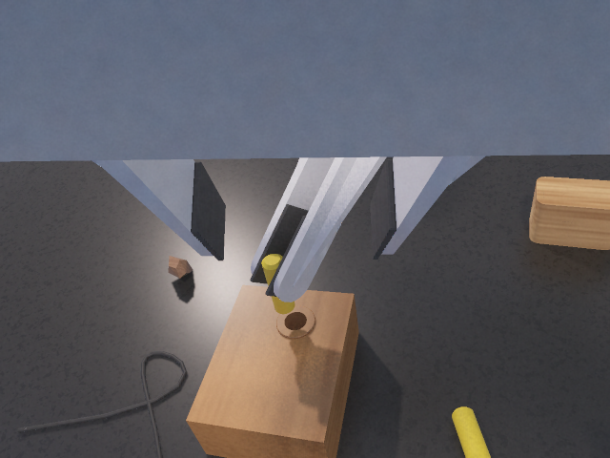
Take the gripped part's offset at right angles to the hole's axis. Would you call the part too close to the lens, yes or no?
No
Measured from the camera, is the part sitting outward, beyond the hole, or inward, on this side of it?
Outward
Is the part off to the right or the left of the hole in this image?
The left
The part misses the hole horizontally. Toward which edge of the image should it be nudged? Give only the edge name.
right
